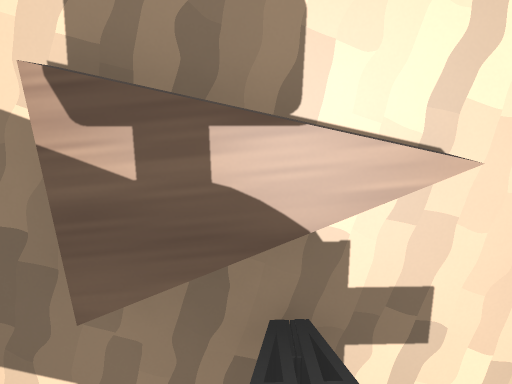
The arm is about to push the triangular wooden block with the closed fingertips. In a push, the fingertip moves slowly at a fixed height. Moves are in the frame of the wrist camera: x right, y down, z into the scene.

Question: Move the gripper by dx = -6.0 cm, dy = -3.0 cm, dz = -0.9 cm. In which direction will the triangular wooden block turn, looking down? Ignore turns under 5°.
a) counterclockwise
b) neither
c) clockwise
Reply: c
